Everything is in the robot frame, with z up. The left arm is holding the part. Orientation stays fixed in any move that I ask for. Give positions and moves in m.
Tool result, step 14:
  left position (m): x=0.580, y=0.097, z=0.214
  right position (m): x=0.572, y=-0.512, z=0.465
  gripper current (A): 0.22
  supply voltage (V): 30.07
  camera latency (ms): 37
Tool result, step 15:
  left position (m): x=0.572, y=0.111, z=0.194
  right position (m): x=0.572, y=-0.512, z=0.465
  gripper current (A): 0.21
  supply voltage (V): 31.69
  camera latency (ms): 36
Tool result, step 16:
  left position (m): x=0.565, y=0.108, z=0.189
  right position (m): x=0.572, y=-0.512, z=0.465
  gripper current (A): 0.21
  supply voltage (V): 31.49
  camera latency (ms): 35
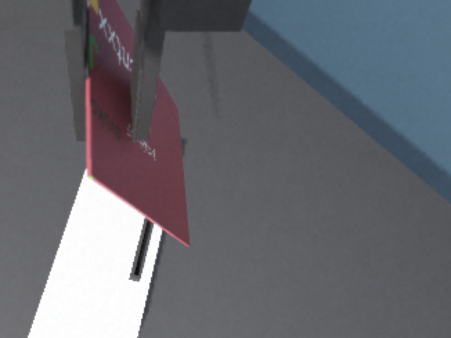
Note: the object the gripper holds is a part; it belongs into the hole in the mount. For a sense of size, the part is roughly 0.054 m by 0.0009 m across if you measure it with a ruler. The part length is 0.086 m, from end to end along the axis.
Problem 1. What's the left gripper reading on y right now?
0.108
